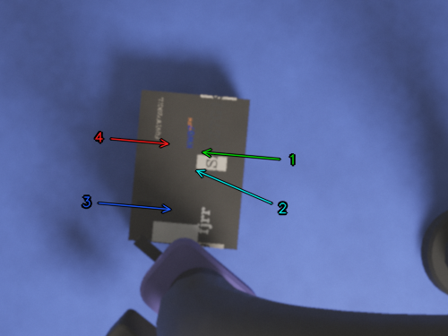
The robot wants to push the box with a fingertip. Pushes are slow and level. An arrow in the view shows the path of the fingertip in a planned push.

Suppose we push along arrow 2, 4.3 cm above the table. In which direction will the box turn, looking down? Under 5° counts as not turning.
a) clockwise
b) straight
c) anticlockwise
b
